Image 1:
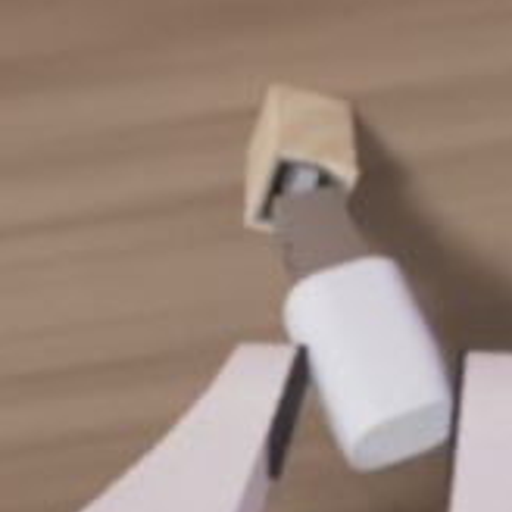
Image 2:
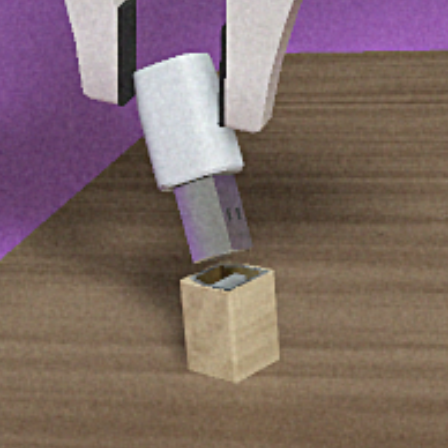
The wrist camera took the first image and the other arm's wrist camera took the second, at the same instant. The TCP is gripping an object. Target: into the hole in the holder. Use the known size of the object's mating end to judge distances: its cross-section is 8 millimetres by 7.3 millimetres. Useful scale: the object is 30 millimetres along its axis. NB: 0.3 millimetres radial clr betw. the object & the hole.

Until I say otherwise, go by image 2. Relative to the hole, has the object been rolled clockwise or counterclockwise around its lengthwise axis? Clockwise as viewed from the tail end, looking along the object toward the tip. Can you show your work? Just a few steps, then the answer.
Across its tip, its midline runs from (201, 262) to (243, 250)
Matched to the hole, that would run from (205, 261) to (239, 250)
So it's rolled about 19° counterclockwise
Answer: Counterclockwise

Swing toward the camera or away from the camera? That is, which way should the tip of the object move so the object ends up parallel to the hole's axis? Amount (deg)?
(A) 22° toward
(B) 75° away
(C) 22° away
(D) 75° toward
C

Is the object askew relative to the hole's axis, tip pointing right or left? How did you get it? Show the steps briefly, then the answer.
Tip at (222, 256)
30 mm back along its center line: (171, 67)
If it were straight, that would be at (206, 62)
The difference has a component of 35.9 px left
At about 6.7 px/mm, that's 35.9 / 6.7 = 5.4 mm
Its tail end leans asin(5.4 / 30) = 10° that way, so its tip points right
Answer: Right

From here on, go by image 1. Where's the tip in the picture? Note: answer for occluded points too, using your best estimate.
(303, 209)

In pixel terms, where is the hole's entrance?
(301, 197)

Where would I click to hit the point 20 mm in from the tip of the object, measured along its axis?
(368, 351)

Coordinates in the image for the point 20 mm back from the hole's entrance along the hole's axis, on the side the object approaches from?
(304, 308)

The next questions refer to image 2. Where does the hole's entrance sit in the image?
(226, 276)

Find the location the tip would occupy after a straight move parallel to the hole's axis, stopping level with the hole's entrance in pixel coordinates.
(224, 277)

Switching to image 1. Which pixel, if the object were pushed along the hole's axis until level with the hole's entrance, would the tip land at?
(302, 192)
